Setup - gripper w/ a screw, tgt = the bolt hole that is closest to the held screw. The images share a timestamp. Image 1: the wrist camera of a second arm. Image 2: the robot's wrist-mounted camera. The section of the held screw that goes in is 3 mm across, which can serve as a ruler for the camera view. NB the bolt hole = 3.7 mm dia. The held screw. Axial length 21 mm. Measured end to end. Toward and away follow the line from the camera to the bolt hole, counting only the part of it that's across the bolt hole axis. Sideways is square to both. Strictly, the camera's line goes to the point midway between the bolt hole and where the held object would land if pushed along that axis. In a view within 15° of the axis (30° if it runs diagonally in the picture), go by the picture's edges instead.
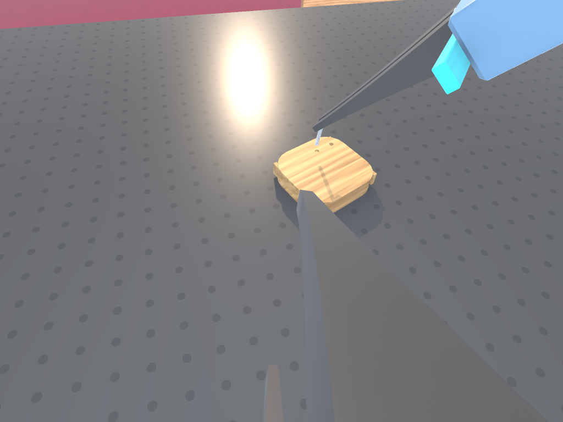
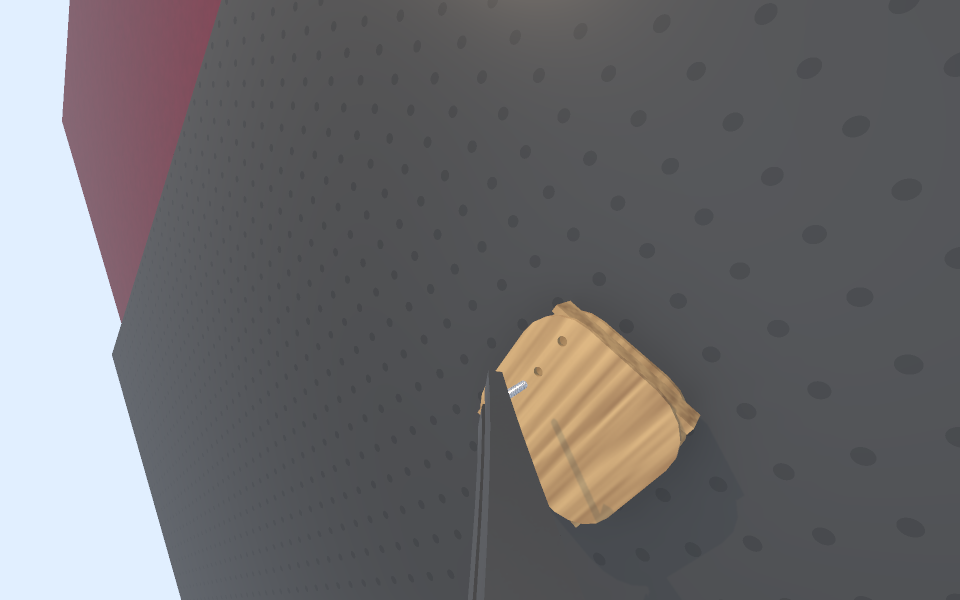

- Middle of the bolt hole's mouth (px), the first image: (317, 151)
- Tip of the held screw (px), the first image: (316, 144)
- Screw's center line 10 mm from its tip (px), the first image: (319, 134)
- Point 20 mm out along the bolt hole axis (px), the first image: (319, 131)
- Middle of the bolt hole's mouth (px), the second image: (538, 371)
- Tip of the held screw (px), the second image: (523, 384)
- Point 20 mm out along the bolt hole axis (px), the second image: (508, 388)
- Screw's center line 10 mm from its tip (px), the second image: (510, 392)
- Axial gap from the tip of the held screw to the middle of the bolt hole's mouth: 9 mm
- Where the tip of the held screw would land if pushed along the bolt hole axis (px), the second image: (535, 377)
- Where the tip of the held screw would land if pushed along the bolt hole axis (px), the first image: (315, 152)

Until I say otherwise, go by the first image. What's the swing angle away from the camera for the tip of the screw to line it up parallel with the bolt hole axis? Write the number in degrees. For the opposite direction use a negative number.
2

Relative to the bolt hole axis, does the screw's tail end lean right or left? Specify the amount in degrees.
Right, 6 degrees

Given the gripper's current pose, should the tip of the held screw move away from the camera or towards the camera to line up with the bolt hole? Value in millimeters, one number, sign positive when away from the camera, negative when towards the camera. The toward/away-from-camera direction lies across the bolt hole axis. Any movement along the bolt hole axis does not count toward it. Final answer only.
2

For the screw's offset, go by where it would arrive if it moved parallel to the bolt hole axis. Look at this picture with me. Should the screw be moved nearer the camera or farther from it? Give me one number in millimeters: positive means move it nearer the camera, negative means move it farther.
-2 mm

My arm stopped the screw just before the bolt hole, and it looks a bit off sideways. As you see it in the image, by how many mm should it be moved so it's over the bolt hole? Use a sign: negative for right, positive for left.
-1 mm
